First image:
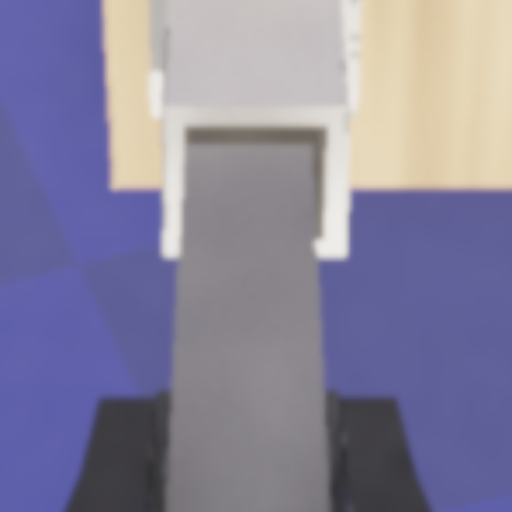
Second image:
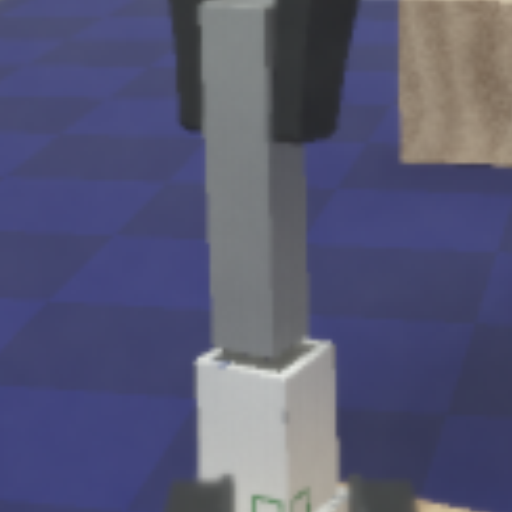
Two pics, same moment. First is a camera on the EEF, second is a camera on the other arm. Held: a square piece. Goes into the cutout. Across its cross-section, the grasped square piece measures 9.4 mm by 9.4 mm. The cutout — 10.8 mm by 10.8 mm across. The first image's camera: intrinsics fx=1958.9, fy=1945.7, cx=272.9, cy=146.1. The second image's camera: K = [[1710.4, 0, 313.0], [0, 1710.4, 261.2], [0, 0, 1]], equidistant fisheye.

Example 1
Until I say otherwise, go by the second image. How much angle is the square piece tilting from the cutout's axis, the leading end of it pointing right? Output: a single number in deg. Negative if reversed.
0

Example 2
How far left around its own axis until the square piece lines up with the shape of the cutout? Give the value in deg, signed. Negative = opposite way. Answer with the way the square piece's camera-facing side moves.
0
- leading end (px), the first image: (247, 194)
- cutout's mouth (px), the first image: (255, 183)
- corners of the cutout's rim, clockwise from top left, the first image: (182, 124), (328, 124), (325, 240), (185, 240)
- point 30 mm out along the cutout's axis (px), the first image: (256, 459)
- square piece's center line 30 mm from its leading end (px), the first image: (247, 473)
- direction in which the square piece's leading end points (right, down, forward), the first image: [-0.01, -0.56, 0.83]
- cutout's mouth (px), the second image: (265, 352)
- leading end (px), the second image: (261, 343)
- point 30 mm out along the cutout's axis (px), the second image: (258, 137)
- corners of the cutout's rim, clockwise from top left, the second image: (210, 359), (251, 333), (319, 345), (279, 372)
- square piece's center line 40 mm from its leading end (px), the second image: (252, 52)
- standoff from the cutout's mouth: 1.3 mm
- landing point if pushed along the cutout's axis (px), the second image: (261, 351)
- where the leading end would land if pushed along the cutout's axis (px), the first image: (247, 184)
